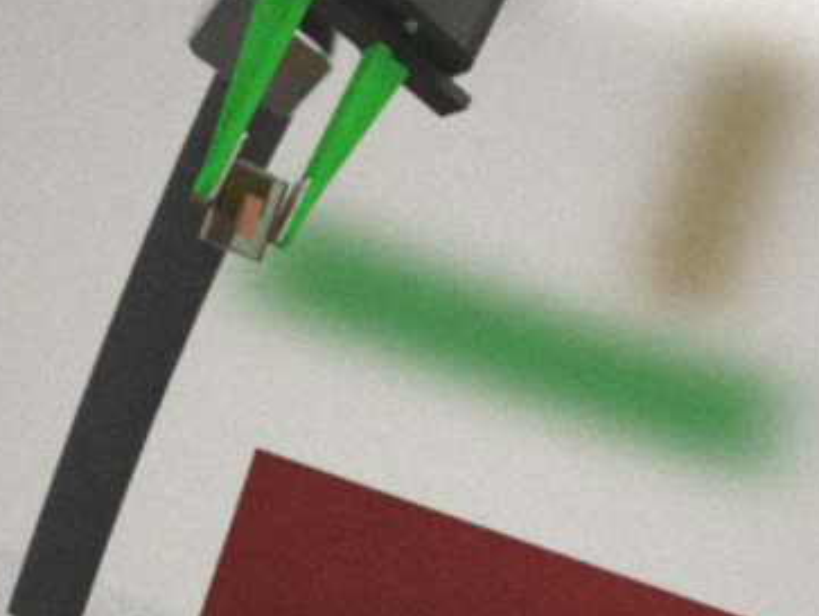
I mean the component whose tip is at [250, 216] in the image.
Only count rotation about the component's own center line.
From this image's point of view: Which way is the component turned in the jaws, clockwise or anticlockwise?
anticlockwise

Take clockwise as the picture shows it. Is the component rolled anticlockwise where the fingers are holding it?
yes

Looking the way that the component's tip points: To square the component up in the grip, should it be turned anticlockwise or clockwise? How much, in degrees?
anticlockwise, 11°
